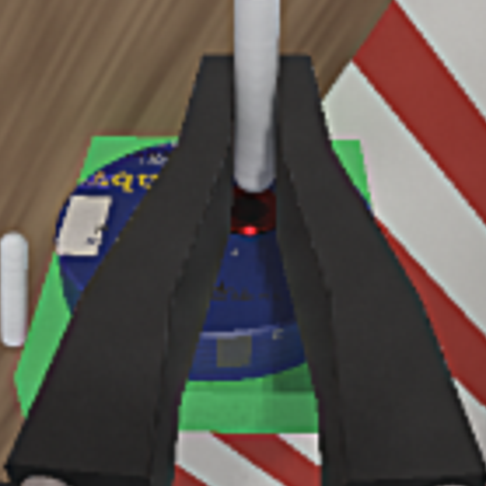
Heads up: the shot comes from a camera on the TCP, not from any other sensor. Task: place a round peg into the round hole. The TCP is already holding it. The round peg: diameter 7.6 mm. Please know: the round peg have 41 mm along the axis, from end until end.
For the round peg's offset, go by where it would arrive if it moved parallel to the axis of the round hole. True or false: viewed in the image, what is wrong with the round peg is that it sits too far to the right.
True
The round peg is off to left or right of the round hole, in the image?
Right
